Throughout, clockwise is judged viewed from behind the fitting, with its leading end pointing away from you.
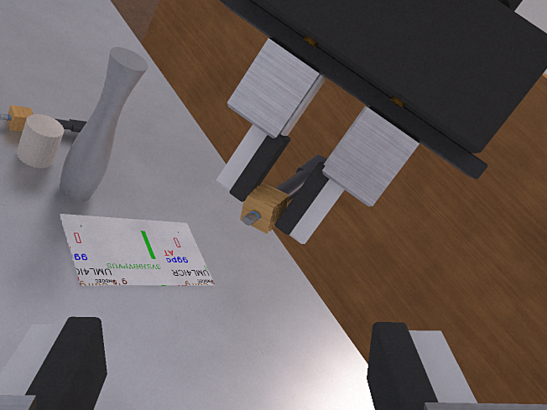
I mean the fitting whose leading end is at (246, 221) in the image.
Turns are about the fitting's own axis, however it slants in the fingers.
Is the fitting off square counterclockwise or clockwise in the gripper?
clockwise

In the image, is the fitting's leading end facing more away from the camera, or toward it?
toward
